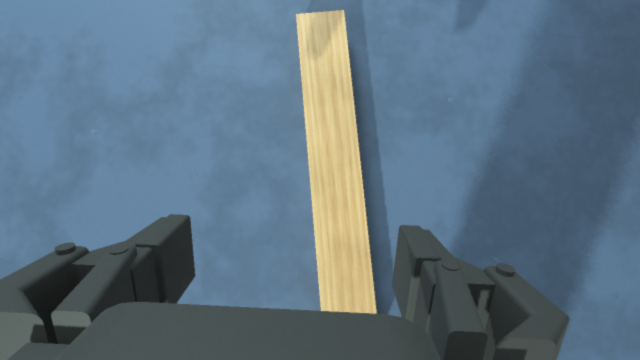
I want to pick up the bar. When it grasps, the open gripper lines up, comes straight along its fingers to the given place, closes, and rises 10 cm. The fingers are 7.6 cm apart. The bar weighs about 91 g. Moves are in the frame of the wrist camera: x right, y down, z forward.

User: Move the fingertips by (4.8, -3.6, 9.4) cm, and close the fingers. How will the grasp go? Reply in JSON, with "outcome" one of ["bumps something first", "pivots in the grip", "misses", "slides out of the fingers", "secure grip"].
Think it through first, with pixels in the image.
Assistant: Open fingertips: (319, 163) and (432, 168)
Their height above the table: 1.0 cm
Way in: a finger hits the bar at (310, 188).
Answer: {"outcome": "bumps something first"}

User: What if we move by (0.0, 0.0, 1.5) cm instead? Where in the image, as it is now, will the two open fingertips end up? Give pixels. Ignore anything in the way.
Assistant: (207, 239) and (386, 248)

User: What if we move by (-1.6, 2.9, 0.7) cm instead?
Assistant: (159, 316) and (349, 325)

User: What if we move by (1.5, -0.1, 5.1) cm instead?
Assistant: (259, 224) and (400, 231)

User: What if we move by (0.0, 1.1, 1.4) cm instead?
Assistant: (206, 266) and (387, 275)
